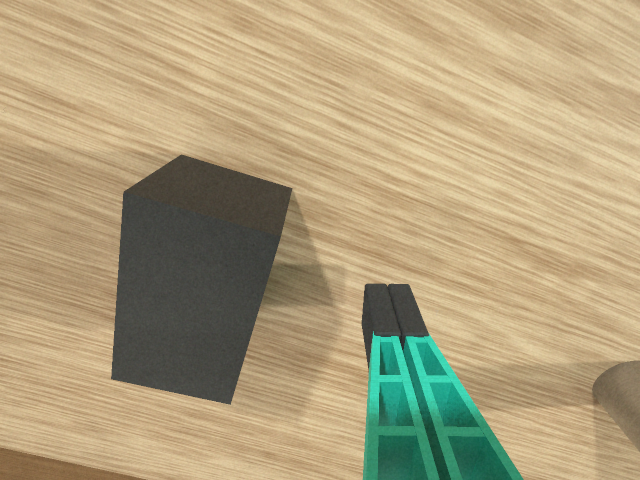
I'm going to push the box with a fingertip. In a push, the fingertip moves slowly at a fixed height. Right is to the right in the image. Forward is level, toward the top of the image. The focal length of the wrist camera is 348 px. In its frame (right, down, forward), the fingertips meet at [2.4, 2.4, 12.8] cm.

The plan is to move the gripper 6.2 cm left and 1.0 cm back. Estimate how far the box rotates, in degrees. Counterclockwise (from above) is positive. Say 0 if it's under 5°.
-31

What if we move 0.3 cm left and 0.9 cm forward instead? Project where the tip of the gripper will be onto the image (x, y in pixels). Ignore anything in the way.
[379, 284]

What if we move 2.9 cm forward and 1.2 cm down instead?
[386, 220]
